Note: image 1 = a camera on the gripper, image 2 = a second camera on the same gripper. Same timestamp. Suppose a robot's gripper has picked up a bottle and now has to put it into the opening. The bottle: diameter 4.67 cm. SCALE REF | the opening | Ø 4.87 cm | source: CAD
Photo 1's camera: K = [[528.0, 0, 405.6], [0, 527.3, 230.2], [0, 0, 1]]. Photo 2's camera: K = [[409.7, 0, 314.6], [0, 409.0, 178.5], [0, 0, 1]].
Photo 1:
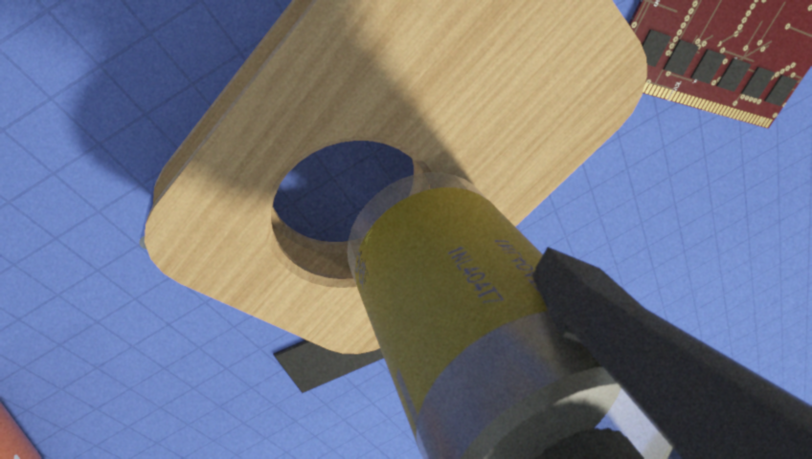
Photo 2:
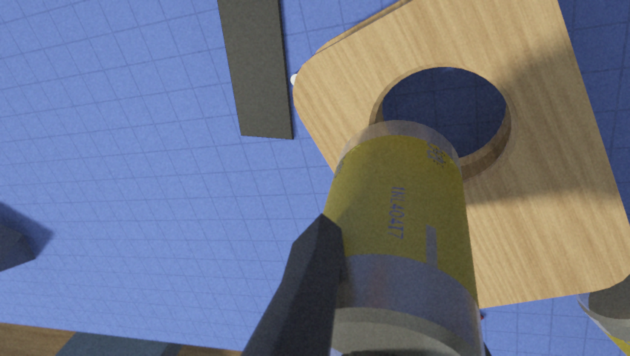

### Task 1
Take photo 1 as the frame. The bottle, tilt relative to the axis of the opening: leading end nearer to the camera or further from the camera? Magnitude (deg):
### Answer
further, 4°
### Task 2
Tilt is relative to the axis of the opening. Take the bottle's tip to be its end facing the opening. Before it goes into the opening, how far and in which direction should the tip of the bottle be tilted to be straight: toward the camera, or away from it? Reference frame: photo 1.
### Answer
4° toward the camera
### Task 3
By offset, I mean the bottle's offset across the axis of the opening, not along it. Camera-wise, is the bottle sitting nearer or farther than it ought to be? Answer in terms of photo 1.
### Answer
farther
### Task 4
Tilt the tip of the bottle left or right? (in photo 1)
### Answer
Right
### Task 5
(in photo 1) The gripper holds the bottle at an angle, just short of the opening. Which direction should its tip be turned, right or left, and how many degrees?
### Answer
Right, 3 degrees
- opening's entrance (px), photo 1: (355, 218)
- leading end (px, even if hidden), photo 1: (420, 240)
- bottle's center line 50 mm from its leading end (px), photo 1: (489, 347)
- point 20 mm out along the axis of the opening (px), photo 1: (369, 259)
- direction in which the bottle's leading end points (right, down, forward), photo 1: [-0.29, -0.47, 0.83]
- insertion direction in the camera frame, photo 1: [-0.26, -0.55, 0.79]
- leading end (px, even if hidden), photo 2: (397, 171)
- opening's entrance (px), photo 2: (439, 133)
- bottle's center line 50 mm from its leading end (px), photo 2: (389, 267)
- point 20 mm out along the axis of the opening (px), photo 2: (436, 160)
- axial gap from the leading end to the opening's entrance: 4 mm
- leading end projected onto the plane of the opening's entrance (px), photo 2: (398, 166)
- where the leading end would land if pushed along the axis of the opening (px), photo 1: (417, 233)
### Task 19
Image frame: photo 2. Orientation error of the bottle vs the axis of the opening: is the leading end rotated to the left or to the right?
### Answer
left
